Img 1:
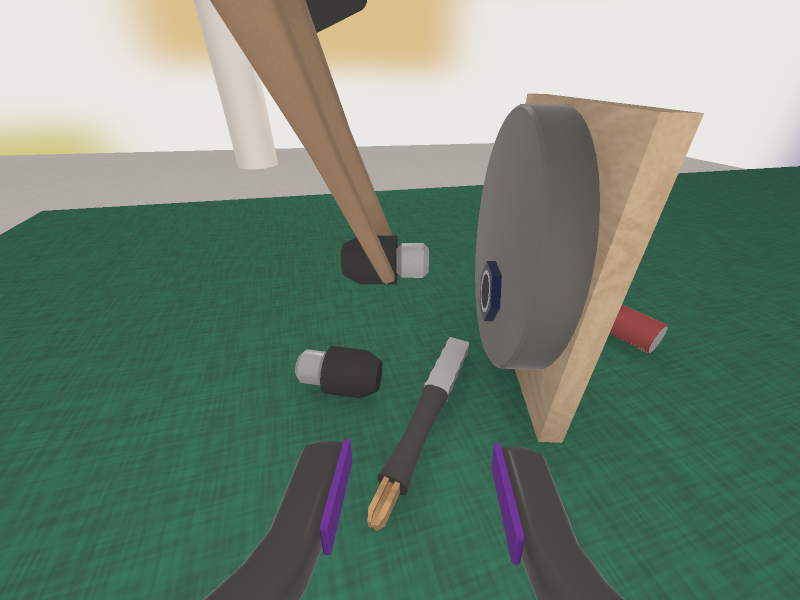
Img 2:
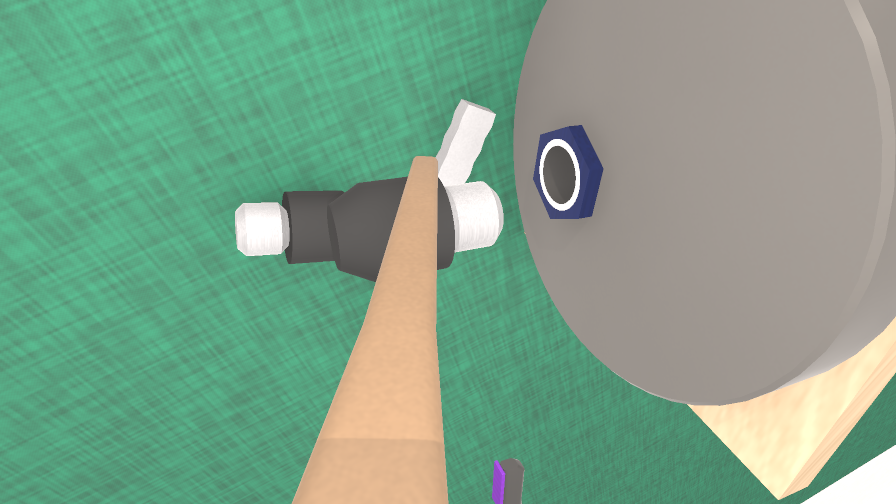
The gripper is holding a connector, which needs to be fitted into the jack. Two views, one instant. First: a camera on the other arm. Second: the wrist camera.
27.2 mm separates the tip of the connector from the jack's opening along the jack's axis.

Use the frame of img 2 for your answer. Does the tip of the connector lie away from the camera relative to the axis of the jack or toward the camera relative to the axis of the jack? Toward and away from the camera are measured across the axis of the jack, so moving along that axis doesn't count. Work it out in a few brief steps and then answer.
Img 2: tip at [493, 212], jack at [558, 175]
Img 1: tip at [428, 260], jack at [485, 291]
Let g be the gap along the axis, d the offset away from img 2's camera, and s the offset downward in img 2
s ≈ 6.9 mm
In img 2 it looks 15.9 mm out along the axis: 0.84 g + 0.54 d - 0.02 s = 15.9
In img 1 it looks -12.6 mm across the axis (down is positive): 1.0 d - 0.01 s = -12.6
Solving: g = 27.1 mm, d = -12.5 mm
Answer: toward
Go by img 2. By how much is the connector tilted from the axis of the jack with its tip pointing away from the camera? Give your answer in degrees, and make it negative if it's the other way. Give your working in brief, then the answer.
Tip at [493, 212]
30 mm back along its center line: [368, 232]
If it were straight, that would be at [369, 232]
The difference has a component of 0.8 px away from the camera
At about 0.98 px/mm, that's 0.8 / 0.98 = 0.8 mm
Its tail end leans asin(0.8 / 30) = 2° that way, so its tip points toward the camera
Answer: -2
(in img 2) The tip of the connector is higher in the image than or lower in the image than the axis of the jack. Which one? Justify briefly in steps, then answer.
Tip at [493, 212], jack at [558, 175]
Gap along the axis ≈ 27.2 mm
Pushed straight in, it lands at [589, 197]
Its miss has a component of 26.2 px down in the image
Scale that way ≈ 3.8 px/mm
Offset = 26.2 / 3.8 = 6.9 mm
Answer: lower
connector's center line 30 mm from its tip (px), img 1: [361, 259]
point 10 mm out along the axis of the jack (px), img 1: [463, 290]
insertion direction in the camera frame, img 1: [1.00, 0.04, -0.02]
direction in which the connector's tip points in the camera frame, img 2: [0.93, -0.17, 0.32]
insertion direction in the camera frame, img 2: [0.92, -0.17, 0.34]
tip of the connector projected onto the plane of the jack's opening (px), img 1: [489, 262]
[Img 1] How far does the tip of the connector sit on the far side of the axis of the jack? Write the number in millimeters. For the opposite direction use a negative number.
-6.3
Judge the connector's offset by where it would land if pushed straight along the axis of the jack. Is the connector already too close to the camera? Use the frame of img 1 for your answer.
Yes
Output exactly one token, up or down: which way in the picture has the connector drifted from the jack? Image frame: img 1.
up
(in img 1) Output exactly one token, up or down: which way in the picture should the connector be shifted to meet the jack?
down
